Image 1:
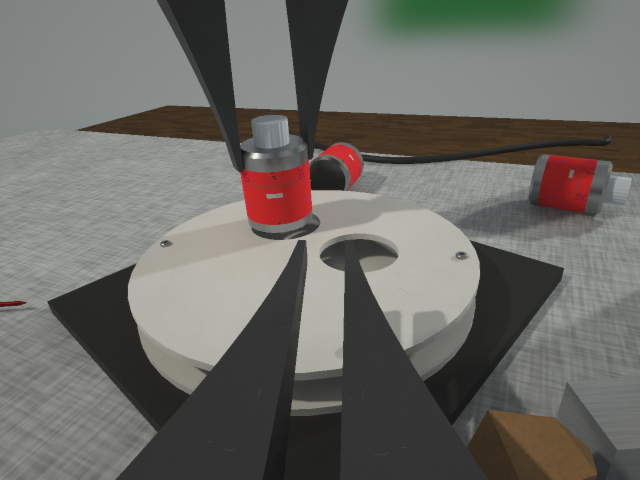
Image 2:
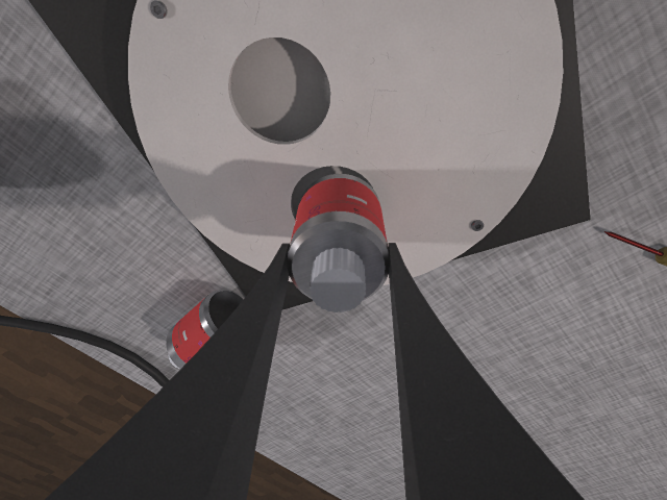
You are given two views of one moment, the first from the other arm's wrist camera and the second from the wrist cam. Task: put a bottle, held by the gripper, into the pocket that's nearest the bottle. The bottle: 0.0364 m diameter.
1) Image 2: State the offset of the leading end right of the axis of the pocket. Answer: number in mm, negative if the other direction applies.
3
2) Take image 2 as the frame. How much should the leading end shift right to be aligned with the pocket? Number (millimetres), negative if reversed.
-3
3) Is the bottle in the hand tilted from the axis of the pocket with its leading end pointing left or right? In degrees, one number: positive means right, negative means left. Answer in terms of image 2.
-1
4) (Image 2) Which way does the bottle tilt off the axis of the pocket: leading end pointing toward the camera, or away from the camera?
away
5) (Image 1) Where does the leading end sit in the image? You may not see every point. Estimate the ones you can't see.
(280, 220)
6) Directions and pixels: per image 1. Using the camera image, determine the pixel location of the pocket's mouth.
(285, 223)
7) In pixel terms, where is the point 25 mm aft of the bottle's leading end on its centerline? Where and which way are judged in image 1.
(276, 178)
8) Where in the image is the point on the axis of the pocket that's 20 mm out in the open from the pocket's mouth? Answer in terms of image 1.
(282, 191)
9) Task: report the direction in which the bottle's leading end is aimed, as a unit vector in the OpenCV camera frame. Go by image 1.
[0.06, 0.86, 0.50]
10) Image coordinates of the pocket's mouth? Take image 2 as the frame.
(334, 206)
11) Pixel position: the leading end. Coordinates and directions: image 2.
(339, 210)
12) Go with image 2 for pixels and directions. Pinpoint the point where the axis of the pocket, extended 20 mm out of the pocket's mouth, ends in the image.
(331, 230)
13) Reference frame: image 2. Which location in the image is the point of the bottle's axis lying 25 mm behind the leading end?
(339, 239)
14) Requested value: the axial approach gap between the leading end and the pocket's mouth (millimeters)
3 mm
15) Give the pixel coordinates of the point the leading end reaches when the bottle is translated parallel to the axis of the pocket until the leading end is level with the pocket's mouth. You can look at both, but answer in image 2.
(340, 207)
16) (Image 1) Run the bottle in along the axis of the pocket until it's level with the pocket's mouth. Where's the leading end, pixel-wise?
(281, 224)
